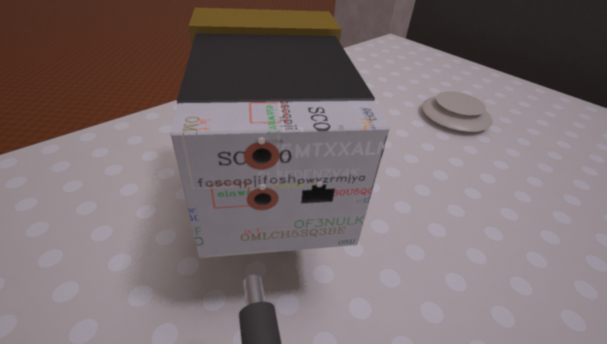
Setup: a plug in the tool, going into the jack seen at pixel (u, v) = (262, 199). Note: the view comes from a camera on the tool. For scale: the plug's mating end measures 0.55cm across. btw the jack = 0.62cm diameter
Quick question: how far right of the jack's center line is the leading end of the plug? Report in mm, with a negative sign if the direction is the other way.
-4.8

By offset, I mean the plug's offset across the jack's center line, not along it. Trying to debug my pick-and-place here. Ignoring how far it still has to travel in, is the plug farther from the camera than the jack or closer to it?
Farther

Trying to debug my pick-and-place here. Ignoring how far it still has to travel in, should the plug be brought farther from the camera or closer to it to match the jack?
Closer

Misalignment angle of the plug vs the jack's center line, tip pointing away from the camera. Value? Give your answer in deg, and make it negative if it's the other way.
1
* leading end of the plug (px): (252, 278)
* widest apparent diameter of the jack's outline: 18 px
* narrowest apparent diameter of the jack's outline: 13 px
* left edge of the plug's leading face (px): (245, 279)
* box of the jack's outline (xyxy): [253, 192, 271, 205]
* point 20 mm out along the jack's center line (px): (266, 246)
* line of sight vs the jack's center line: 45 degrees
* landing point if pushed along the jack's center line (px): (250, 217)
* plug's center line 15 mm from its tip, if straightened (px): (253, 326)
